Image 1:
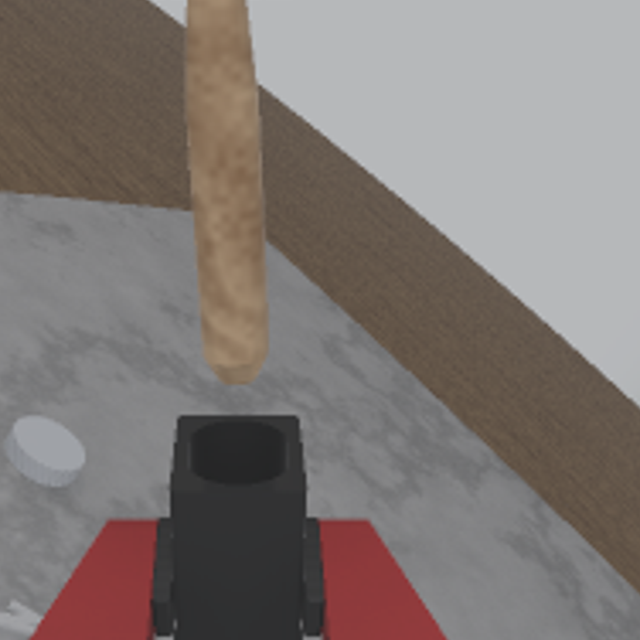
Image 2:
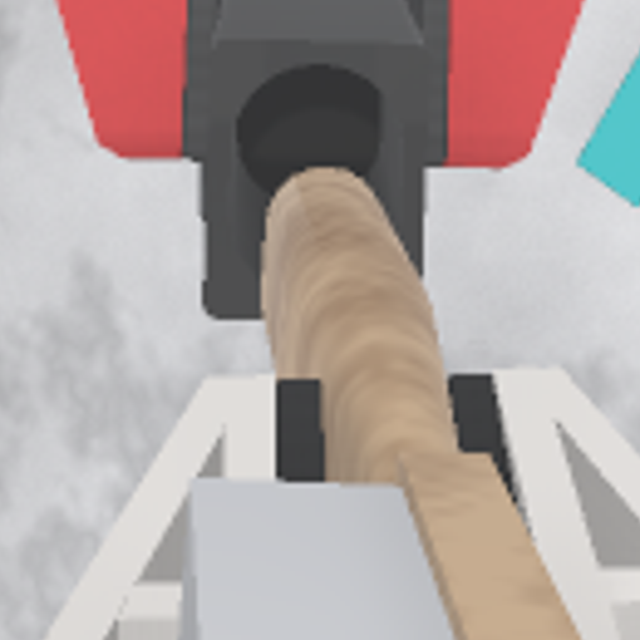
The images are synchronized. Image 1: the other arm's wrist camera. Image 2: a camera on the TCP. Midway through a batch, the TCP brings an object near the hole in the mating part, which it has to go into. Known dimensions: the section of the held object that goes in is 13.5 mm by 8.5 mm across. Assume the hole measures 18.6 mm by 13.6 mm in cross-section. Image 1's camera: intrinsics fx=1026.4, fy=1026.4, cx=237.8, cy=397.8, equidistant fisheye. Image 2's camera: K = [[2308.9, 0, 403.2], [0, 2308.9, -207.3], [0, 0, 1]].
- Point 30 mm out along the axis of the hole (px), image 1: [238, 232]
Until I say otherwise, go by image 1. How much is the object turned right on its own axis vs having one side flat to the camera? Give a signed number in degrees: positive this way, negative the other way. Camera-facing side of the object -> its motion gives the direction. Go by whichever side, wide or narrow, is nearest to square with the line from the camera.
-3.7
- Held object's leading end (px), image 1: [238, 371]
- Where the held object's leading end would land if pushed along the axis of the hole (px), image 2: [315, 219]
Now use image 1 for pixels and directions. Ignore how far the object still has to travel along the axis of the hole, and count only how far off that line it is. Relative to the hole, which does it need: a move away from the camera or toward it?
toward
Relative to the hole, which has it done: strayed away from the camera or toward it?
away
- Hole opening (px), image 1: [238, 450]
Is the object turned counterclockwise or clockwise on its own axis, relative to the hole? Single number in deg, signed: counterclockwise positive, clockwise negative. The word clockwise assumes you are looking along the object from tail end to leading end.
-2.4
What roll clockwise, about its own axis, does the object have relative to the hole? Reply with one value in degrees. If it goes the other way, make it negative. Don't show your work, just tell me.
2.4
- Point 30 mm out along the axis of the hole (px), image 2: [324, 272]
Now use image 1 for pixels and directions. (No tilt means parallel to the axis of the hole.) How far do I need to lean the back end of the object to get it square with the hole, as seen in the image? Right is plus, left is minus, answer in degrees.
3.0°
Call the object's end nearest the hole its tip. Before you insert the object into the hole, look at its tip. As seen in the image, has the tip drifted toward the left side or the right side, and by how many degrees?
The right side, 3.0 degrees
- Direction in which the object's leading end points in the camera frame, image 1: [0.05, 0.89, 0.44]
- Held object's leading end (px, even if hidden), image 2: [317, 248]
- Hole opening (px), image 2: [316, 181]
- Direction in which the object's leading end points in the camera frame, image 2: [-0.11, 0.00, 0.99]
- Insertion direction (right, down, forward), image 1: [0.00, 0.91, 0.42]
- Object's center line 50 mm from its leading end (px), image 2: [384, 438]
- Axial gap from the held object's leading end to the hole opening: 10 mm
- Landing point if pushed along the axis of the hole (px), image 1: [238, 440]
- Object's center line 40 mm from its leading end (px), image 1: [220, 66]
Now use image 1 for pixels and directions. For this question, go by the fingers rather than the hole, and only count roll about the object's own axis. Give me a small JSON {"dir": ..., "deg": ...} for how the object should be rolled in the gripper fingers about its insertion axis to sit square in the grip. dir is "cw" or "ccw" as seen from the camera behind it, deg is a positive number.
{"dir": "ccw", "deg": 5.2}
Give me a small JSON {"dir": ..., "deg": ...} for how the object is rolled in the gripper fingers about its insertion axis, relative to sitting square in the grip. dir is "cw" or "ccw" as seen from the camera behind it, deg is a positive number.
{"dir": "cw", "deg": 5.2}
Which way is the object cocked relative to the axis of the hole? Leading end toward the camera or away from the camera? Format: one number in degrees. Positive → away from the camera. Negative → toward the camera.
1.7
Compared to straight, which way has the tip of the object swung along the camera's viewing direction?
Away from the camera
